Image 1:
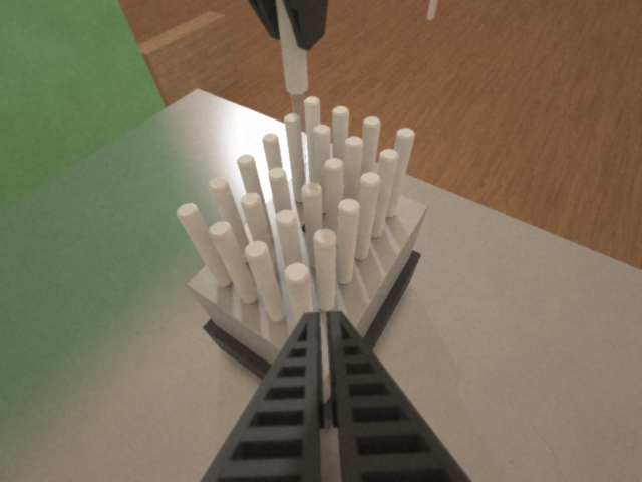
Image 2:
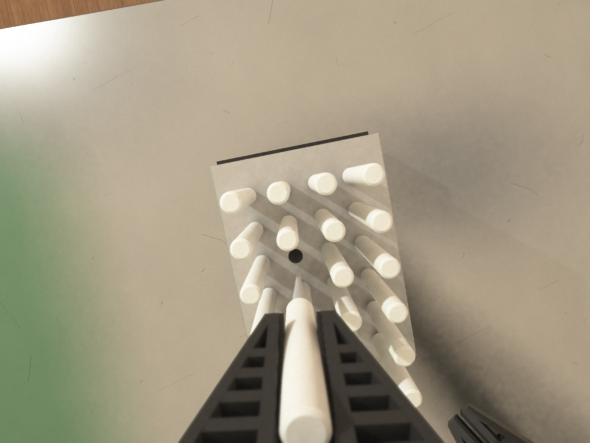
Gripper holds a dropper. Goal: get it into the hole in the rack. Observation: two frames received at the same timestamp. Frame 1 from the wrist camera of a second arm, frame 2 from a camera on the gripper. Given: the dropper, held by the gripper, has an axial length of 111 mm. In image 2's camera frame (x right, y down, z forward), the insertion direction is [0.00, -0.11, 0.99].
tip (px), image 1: (305, 181)
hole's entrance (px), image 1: (307, 228)
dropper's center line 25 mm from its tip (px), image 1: (301, 142)
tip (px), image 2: (298, 273)
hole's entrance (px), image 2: (295, 256)
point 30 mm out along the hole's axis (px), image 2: (296, 268)
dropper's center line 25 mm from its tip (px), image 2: (298, 288)
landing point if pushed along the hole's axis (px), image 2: (297, 255)
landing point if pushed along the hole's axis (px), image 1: (309, 228)
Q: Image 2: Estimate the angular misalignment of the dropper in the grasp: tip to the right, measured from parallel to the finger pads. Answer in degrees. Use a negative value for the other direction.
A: 0
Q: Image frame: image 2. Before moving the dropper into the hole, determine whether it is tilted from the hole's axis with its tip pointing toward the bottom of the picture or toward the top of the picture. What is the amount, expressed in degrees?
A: 0°
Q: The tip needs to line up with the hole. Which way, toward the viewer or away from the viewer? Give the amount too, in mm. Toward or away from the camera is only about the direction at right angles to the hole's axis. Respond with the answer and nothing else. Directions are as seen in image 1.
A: 0 mm
